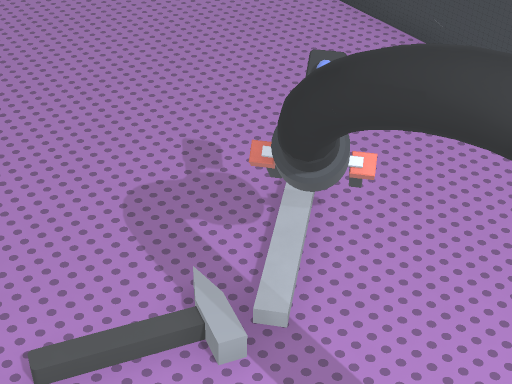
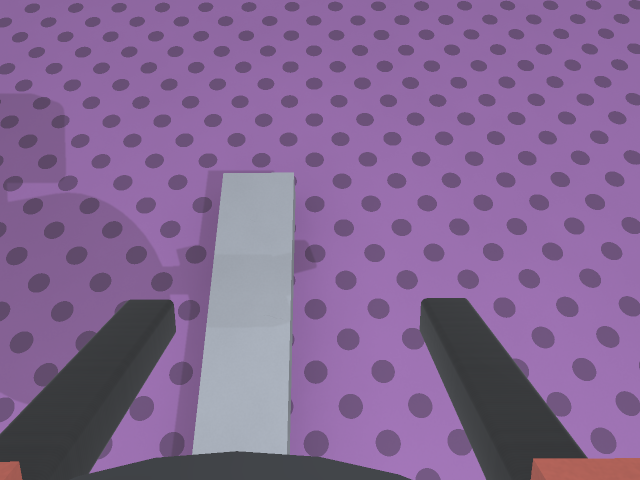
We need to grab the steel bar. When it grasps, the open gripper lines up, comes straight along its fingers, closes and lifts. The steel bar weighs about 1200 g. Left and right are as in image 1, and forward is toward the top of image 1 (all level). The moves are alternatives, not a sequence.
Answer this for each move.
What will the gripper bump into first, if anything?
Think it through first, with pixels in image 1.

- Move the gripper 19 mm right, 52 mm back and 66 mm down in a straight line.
Path of the gripper's tip: (315, 177) to (332, 256)
Height above the table: 72 mm to 6 mm
After 67 mm, a finger hits the steel bar at (293, 239).
Answer: The steel bar

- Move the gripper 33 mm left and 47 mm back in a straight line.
Path of the gripper's tip: (315, 177) to (286, 202)
Height above the table: 72 mm to 72 mm
Nothing is in the way.
Answer: Nothing

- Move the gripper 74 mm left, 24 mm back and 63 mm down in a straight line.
Path of the gripper's tip: (315, 177) to (245, 236)
Height above the table: 72 mm to 10 mm
After 82 mm, a finger hits the steel bar at (291, 233).
Answer: The steel bar

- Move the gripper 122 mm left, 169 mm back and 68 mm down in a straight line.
Path of the gripper's tip: (315, 177) to (192, 335)
Height above the table: 72 mm to 4 mm
After 134 mm, a finger hits the hammer at (196, 268).
Answer: The hammer
